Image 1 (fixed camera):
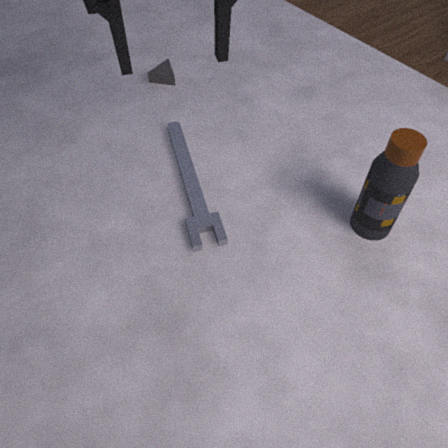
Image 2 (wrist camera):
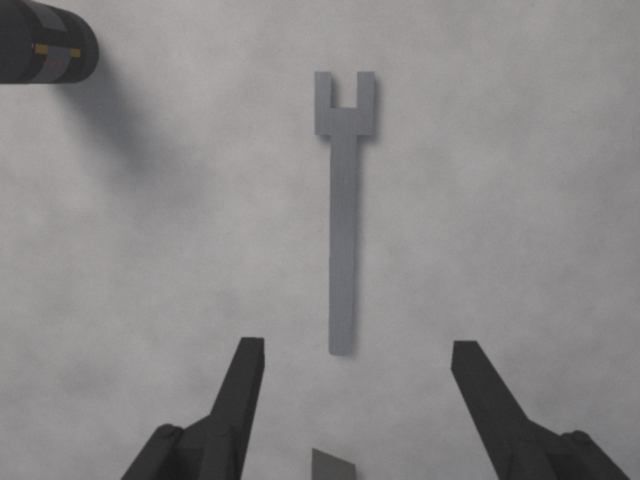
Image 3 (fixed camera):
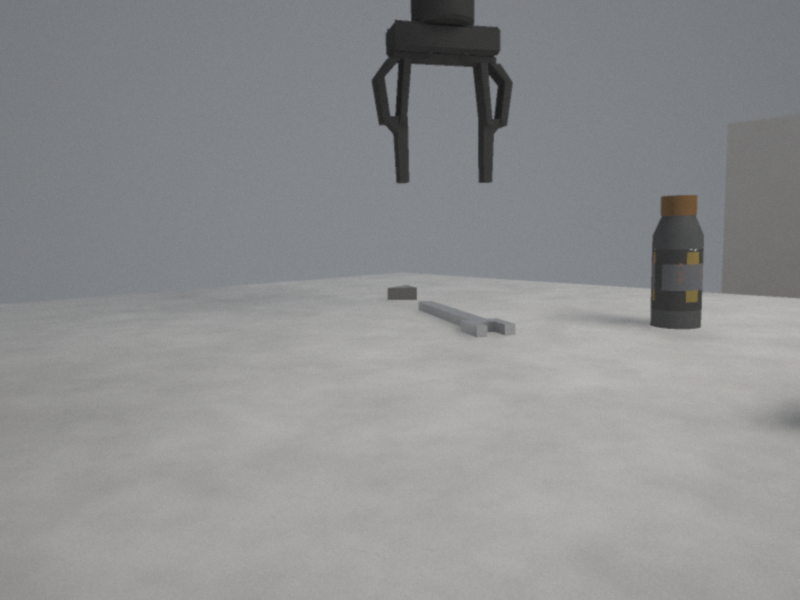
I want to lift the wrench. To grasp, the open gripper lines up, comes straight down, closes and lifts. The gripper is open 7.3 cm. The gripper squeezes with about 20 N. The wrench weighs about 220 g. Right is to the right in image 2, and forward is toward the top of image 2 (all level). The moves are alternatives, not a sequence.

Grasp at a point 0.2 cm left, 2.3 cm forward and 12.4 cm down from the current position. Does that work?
Yes.

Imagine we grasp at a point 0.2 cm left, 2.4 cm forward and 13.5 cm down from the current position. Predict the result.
A finger hits the table on the way in.

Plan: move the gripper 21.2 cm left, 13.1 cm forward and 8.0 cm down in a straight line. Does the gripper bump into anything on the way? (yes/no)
yes

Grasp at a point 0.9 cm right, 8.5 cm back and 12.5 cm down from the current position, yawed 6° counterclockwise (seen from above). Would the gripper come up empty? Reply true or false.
true

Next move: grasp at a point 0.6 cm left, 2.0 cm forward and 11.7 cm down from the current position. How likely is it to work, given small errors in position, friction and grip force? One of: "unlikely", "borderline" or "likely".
unlikely

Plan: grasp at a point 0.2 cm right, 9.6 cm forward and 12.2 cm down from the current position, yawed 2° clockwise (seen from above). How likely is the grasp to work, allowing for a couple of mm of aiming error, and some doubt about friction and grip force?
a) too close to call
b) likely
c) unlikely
a
